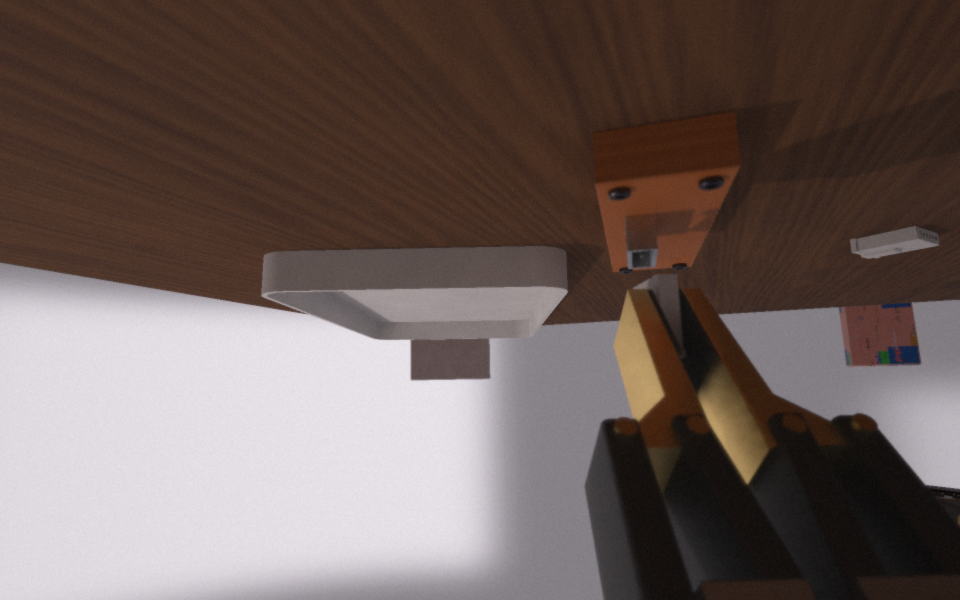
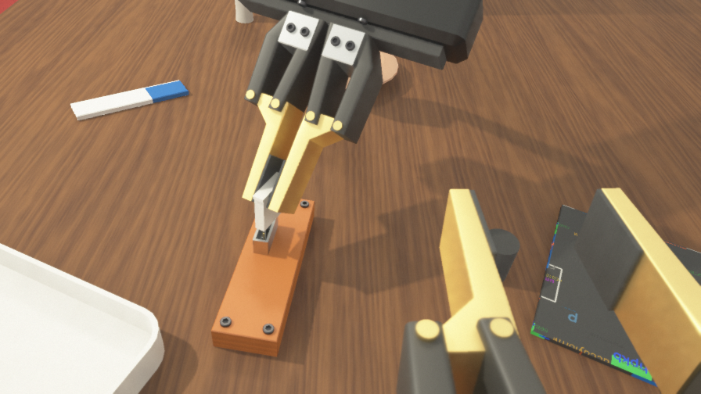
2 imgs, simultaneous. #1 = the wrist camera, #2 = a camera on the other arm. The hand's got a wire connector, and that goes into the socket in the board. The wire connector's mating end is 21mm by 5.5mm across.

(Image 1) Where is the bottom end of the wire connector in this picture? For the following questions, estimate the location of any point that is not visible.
(653, 280)

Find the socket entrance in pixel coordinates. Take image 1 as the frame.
(641, 259)

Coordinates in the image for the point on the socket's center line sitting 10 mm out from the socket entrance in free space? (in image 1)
(644, 292)

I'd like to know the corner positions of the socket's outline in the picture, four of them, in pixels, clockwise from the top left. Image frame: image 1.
(631, 252), (653, 250), (650, 266), (632, 268)

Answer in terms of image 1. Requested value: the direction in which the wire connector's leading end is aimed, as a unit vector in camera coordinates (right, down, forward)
[-0.01, -0.99, 0.17]

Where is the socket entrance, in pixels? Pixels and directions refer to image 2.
(265, 225)

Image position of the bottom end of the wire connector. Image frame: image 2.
(270, 218)

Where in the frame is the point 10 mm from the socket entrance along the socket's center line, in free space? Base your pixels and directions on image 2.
(265, 212)

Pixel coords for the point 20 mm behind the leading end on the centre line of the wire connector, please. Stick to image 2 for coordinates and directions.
(270, 190)

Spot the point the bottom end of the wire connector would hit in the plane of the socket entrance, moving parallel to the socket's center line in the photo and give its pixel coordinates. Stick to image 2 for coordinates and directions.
(270, 226)

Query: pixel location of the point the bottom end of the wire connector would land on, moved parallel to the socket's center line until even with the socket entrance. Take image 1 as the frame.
(651, 259)

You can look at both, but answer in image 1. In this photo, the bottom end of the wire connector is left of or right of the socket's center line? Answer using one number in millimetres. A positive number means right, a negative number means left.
2.9

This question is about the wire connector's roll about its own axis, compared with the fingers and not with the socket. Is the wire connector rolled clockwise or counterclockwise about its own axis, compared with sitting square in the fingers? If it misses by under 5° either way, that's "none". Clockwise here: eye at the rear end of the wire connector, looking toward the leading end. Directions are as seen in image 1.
none

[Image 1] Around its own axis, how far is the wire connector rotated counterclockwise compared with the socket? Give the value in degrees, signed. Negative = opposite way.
-19

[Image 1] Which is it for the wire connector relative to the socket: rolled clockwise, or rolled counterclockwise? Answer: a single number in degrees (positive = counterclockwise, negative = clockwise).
-19

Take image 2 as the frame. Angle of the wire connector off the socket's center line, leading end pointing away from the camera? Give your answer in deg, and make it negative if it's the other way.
0

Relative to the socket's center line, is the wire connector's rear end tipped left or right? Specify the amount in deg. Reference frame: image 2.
0°
